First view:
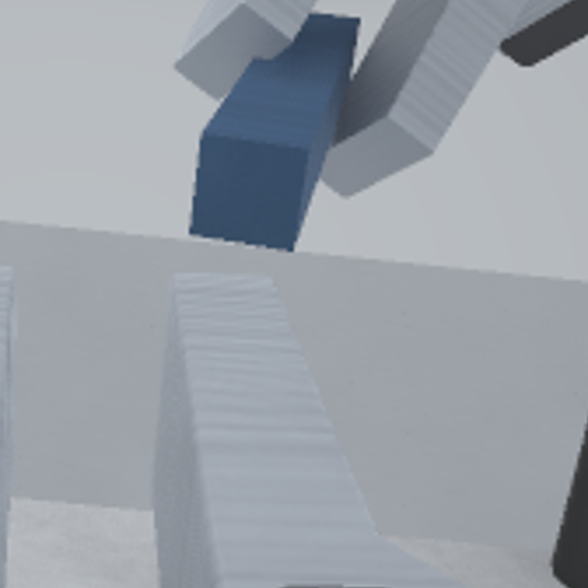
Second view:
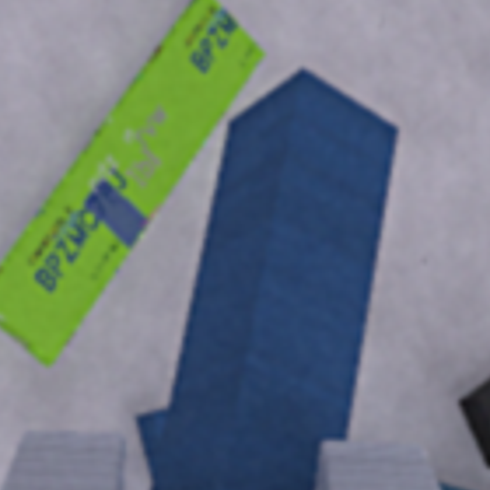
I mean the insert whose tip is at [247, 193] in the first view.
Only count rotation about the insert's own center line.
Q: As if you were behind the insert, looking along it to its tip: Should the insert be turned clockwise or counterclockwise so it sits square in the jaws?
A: counterclockwise
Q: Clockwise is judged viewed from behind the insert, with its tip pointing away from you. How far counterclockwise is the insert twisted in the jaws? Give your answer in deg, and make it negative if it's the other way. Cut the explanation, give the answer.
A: -32
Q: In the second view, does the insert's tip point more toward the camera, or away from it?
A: away
